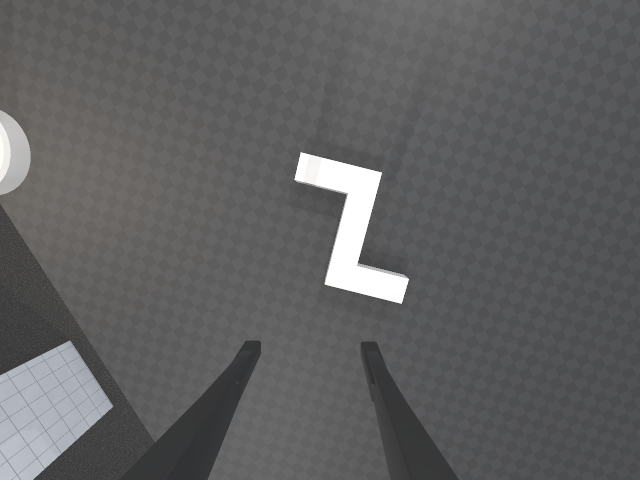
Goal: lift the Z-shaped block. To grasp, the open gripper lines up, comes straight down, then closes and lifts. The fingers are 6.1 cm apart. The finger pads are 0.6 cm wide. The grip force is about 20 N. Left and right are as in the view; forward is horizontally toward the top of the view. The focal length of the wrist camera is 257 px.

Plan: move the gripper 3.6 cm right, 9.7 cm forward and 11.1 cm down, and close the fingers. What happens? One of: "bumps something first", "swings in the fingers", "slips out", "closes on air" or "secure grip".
secure grip

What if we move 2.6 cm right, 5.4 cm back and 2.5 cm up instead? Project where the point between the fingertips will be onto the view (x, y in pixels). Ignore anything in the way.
[355, 468]

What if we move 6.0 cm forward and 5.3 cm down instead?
[314, 240]

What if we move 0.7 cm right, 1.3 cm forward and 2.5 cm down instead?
[322, 312]

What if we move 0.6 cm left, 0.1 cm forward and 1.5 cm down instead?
[302, 334]
